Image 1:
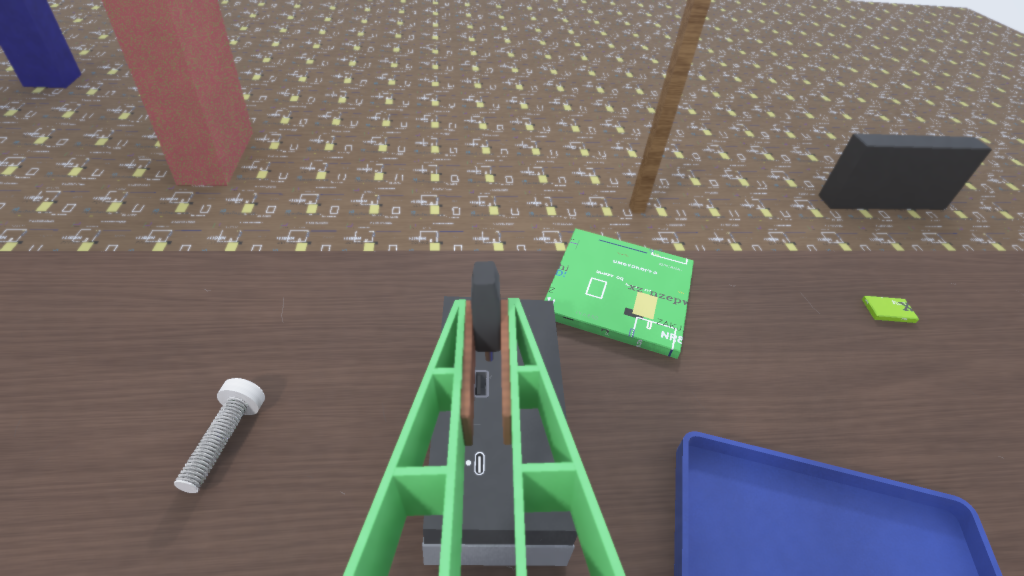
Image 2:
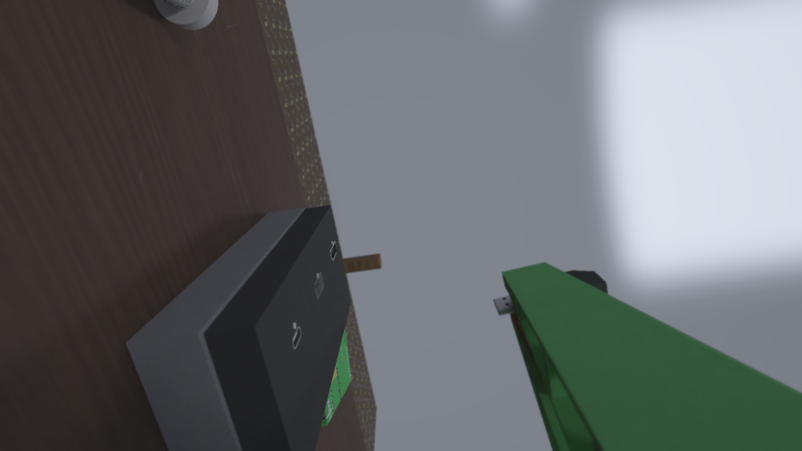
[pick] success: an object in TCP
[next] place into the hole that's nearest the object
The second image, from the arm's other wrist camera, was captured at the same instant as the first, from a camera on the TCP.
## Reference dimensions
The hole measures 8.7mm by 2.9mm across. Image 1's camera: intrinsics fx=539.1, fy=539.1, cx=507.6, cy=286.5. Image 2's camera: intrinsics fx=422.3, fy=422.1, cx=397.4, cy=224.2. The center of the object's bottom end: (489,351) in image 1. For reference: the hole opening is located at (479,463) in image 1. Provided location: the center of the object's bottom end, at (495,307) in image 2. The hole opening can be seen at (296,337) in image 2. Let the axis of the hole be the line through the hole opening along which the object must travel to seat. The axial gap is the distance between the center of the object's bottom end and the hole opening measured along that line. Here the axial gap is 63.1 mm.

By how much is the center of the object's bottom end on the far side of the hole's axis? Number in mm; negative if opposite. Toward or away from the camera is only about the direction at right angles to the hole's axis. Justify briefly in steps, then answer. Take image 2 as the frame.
Image 2: tip at (495,307), hole at (296,337)
Image 1: tip at (489,351), hole at (479,463)
Let g be the gap along the axis, d the offset away from image 2's camera, and s the offset downward in image 2
s ≈ -1.4 mm
In image 2 it looks 61.0 mm out along the axis: 0.95 g + 0.31 d = 61.0
In image 1 it looks 32.8 mm out along the axis: 0.47 g + 0.79 d - 0.4 s = 32.8
Solving: g = 63.2 mm, d = 3.2 mm
So: 3.2
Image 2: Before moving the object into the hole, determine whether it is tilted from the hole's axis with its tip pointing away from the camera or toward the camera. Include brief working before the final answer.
If it were straight, the object would be seen about 98° from end-on
It's seen about 95° from end-on
Its back end leans 98 - 95 = 3° toward the camera, so its tip points away from the camera
So: away
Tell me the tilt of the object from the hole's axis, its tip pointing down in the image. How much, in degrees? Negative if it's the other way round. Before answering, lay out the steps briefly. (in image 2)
Tip at (495,307)
30 mm back along its center line: (592,286)
If it were straight, that would be at (593,294)
The difference has a component of 8.8 px up in the image
At about 3.33 px/mm, that's 8.8 / 3.33 = 2.6 mm
Its back end leans asin(2.6 / 30) = 5° that way, so its tip points down in the image
So: 5
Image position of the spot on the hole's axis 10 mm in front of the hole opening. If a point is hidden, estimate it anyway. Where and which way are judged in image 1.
(480,450)
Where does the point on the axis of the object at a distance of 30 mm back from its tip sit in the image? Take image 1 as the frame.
(484,279)
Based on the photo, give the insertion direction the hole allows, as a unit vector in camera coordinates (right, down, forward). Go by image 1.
[-0.08, 0.72, 0.69]
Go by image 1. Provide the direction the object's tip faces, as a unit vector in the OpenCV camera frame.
[0.02, 0.72, 0.69]
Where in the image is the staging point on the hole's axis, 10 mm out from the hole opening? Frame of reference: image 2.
(328,333)
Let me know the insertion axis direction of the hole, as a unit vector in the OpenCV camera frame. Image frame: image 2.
[-0.99, 0.14, 0.06]
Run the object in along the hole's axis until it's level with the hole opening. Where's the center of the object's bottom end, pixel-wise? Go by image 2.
(299,332)
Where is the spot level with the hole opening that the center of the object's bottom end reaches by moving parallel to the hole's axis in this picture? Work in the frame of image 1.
(480,455)
